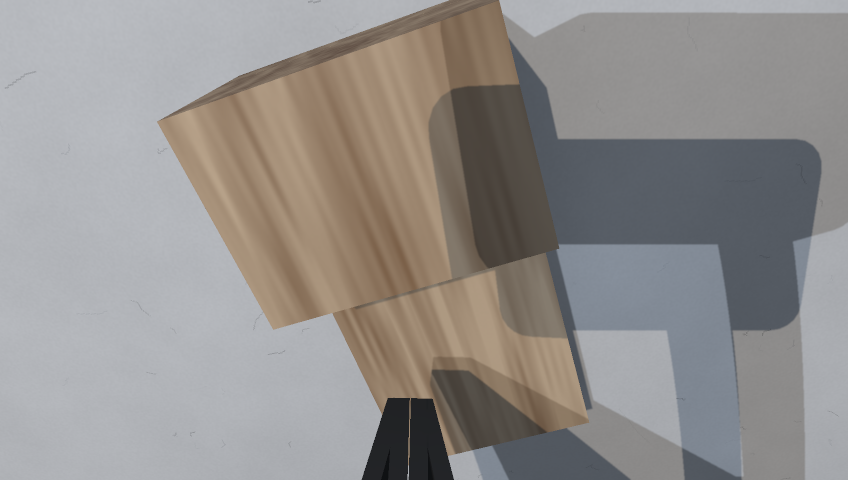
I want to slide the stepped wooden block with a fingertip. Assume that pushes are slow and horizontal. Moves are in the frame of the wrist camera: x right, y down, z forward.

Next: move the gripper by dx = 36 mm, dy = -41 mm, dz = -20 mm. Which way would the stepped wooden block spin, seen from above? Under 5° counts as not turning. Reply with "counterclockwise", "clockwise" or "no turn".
no turn

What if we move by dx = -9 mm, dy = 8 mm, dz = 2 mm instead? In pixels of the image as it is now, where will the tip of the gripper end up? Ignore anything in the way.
(366, 440)

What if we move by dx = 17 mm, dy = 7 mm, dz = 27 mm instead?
(478, 400)

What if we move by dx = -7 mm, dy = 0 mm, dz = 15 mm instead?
(380, 386)

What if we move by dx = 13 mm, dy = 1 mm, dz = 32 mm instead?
(462, 373)
